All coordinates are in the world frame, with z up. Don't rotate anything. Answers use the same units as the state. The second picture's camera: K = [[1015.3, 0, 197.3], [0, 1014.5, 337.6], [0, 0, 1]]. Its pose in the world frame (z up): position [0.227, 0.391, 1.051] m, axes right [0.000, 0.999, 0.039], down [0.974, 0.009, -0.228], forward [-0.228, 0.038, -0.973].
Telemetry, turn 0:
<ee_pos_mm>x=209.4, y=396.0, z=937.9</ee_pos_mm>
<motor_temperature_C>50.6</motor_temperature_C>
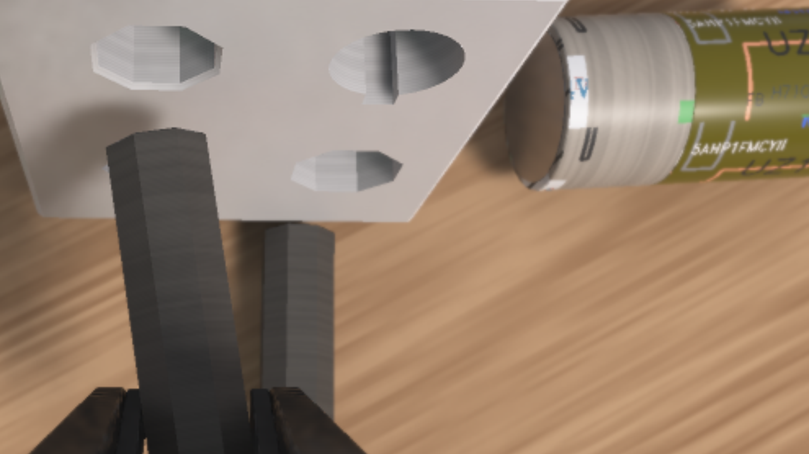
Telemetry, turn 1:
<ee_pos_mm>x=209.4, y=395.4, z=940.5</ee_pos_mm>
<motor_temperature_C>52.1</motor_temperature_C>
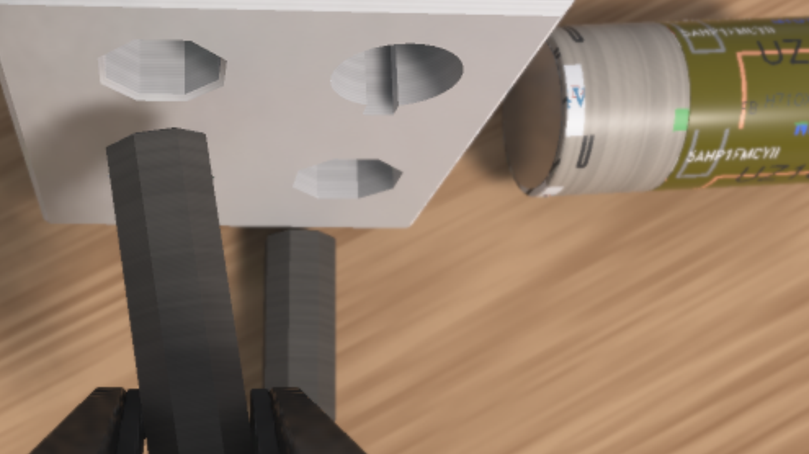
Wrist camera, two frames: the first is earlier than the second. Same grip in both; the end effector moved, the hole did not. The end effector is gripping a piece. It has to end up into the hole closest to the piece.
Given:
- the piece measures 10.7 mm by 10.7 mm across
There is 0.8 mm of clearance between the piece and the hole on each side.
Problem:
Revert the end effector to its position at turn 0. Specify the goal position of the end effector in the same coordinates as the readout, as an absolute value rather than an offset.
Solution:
x=209.4, y=396.0, z=937.9
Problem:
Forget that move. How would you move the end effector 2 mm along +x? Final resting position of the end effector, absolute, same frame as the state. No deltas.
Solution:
x=211.4, y=395.4, z=940.5
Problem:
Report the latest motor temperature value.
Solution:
52.1 C
